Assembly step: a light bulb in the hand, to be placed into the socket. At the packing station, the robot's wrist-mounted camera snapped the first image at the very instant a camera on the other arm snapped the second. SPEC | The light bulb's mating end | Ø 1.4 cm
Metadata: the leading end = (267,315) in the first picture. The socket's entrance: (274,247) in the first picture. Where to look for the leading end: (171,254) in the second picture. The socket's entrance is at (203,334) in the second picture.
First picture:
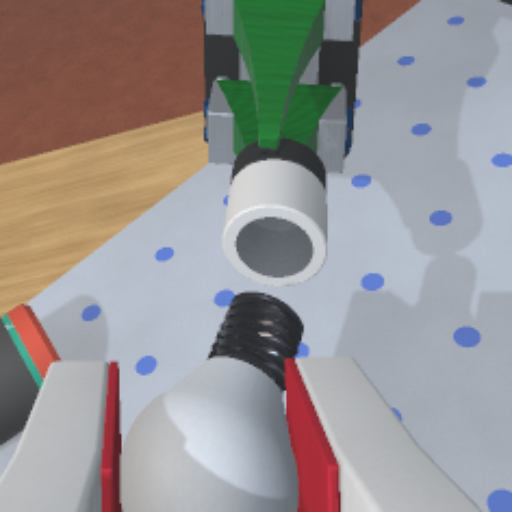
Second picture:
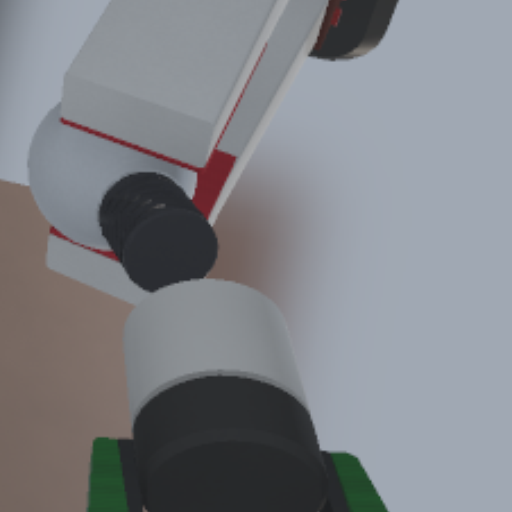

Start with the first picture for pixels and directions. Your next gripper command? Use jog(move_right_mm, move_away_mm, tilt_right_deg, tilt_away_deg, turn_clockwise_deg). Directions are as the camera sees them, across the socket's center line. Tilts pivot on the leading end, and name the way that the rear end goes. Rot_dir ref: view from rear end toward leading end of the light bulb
jog(0.4, -2.2, 14, -12, 0)
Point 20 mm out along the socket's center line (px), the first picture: (268,325)
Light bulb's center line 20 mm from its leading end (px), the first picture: (230,416)
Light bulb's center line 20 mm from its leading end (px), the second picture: (129,194)
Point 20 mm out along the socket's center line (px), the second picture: (184,232)
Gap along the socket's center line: 15.5 mm
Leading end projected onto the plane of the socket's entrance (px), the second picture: (185,335)
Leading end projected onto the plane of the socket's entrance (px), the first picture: (271,256)
